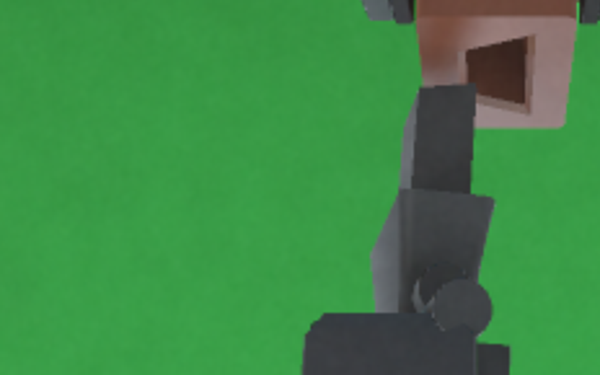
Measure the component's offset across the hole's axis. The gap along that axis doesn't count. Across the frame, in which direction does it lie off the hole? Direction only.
left

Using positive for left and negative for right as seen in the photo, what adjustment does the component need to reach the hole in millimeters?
-5.0 mm

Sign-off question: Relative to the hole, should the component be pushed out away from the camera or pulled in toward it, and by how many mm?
In toward the camera, 0.9 mm

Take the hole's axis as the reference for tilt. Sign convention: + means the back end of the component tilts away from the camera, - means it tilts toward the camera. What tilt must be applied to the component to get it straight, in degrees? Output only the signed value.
-2

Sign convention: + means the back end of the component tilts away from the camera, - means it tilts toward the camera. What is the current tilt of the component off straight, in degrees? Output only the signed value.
+2

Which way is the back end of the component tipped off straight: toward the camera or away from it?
The back end is tipped away from the camera.

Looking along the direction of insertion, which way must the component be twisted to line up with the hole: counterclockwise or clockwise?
counterclockwise

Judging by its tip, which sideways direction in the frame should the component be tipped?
Left
